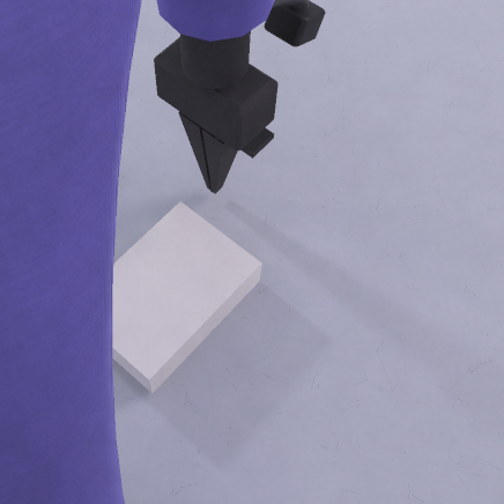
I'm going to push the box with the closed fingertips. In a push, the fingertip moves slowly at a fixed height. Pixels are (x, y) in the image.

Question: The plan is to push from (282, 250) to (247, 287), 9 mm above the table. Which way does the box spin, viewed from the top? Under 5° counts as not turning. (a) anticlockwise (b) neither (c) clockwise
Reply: c
